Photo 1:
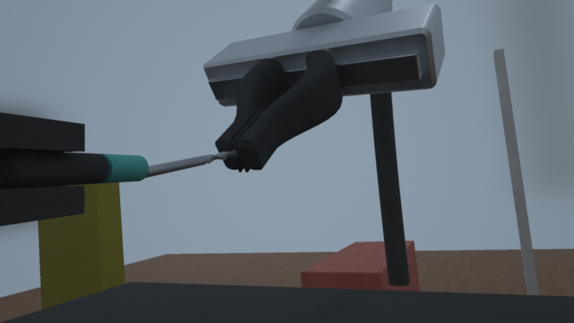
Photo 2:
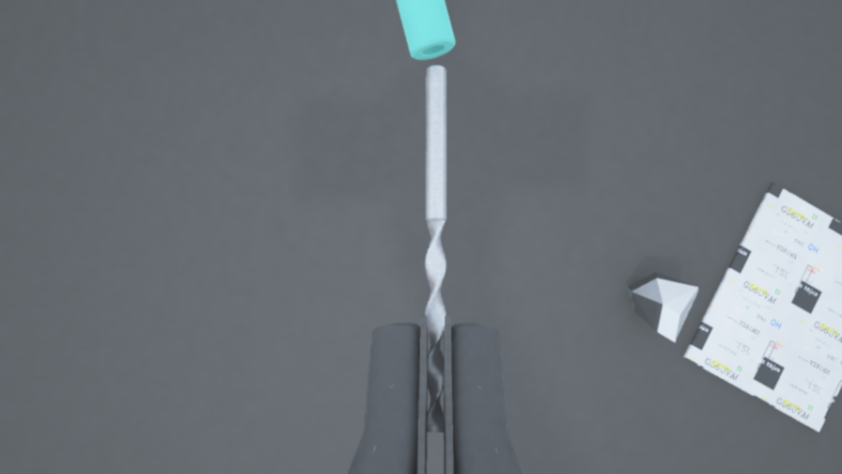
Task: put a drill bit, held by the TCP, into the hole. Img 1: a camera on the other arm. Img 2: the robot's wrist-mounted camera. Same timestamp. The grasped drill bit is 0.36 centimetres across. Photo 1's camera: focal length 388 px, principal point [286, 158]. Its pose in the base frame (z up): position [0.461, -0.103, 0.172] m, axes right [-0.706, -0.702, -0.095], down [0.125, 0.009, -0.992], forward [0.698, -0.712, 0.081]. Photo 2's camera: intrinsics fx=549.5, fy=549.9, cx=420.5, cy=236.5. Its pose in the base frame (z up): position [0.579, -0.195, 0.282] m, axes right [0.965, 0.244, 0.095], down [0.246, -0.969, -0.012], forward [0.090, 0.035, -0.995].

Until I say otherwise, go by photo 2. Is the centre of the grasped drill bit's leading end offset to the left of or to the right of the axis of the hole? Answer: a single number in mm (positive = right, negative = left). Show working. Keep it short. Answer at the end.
Leading end at [436, 68], hole at [433, 50]
Gap along the axis ≈ 2.8 mm
Pushed straight in, it lands at [432, 53]
Its miss has a component of 2.0 px left
Scale that way ≈ 5.53 px/mm
Offset = 2.0 / 5.53 = 0.4 mm
So: -0.4
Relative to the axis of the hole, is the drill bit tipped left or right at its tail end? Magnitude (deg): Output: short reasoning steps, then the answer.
Leading end at [436, 68]
50 mm back along its center line: [435, 347]
If it were straight, that would be at [506, 333]
The difference has a component of 68.9 px left
At about 5.73 px/mm, that's 68.9 / 5.73 = 12.0 mm
Its tail end leans asin(12.0 / 50) = 14° that way, so its leading end points right
So: 14° left
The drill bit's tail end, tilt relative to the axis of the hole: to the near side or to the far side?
Near side
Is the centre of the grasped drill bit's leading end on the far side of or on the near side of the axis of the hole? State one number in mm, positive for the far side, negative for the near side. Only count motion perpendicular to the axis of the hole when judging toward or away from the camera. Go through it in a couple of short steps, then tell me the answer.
Photo 2: leading end at [436, 68], hole at [433, 50]
Photo 1: leading end at [144, 172], hole at [138, 168]
Let g be the gap along the axis, d the offset away from photo 2's camera, and s the offset to the right in photo 2
s ≈ -0.4 mm
In photo 2 it looks 3.1 mm out along the axis: 0.95 g + 0.32 d = 3.1
In photo 1 it looks 1.4 mm across the axis (down is positive): 0.99 d - 0.1 s = 1.4
Solving: g = 2.8 mm, d = 1.4 mm
So: 1.4
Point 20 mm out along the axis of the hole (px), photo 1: [172, 168]
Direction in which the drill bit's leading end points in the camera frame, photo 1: [-0.51, 0.14, -0.85]
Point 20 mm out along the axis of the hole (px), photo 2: [461, 157]
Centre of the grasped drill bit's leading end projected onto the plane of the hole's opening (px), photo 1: [138, 172]
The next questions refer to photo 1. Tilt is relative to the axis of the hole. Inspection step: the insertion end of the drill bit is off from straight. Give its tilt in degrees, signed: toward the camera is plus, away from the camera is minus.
-15°
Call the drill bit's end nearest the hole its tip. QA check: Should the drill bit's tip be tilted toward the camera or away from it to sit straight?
The tip should be tilted 15° toward the camera.
